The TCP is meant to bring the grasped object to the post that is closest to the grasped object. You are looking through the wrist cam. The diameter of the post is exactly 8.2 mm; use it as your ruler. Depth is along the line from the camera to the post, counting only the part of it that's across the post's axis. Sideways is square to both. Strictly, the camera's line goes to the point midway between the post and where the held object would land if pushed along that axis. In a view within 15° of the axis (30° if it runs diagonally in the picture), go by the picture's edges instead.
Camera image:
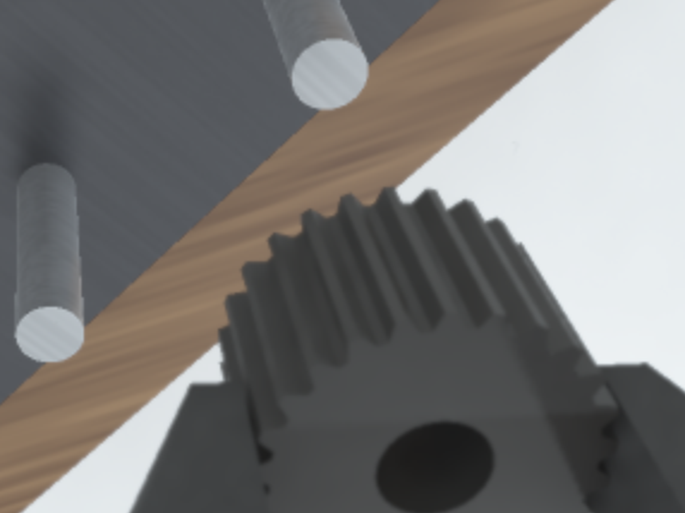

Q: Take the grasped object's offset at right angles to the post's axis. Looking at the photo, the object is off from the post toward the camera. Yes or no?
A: No

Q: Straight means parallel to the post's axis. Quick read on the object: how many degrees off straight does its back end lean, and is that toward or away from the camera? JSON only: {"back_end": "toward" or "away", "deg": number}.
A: {"back_end": "toward", "deg": 2}

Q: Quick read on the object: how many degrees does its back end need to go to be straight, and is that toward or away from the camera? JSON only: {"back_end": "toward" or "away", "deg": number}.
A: {"back_end": "away", "deg": 2}

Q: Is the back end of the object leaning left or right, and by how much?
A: Right, 2°

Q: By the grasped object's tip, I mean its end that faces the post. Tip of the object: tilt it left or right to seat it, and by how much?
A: Right by 2°

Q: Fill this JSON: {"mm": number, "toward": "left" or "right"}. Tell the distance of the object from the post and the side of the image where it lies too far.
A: {"mm": 4, "toward": "left"}
